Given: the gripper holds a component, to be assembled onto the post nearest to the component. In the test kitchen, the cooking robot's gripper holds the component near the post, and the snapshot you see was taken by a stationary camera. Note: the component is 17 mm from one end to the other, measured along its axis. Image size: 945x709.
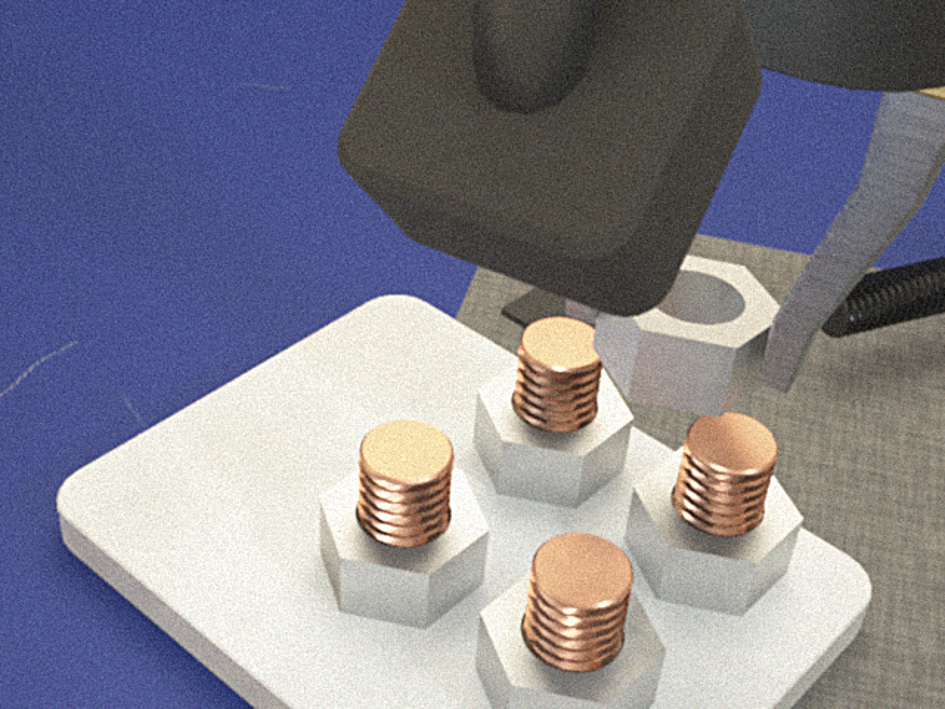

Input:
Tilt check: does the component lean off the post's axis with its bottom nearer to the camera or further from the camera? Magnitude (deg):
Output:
Nearer, 5°

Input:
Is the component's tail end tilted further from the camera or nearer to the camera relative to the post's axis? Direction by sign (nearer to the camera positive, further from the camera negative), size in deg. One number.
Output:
-5

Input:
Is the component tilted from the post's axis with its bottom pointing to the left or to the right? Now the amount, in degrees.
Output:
Left, 1°

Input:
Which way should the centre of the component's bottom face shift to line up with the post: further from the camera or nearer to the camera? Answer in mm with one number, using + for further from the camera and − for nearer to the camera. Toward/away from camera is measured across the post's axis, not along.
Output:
-3.5

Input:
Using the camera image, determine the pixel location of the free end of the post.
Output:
(732,440)

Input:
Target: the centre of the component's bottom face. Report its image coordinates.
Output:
(679,365)

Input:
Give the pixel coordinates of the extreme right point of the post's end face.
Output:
(775,450)

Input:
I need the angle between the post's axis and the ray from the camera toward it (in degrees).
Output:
50°

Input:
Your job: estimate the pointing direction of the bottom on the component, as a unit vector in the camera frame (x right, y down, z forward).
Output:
[-0.10, 0.82, 0.56]

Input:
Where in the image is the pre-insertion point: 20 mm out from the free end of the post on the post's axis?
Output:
(750,366)

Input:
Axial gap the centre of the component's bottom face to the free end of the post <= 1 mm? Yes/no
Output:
No

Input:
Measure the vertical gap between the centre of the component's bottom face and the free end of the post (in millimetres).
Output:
13.8 mm

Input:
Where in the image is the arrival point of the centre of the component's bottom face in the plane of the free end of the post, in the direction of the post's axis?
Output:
(669,415)

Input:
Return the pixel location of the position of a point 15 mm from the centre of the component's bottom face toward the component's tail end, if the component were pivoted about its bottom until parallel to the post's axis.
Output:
(690,307)
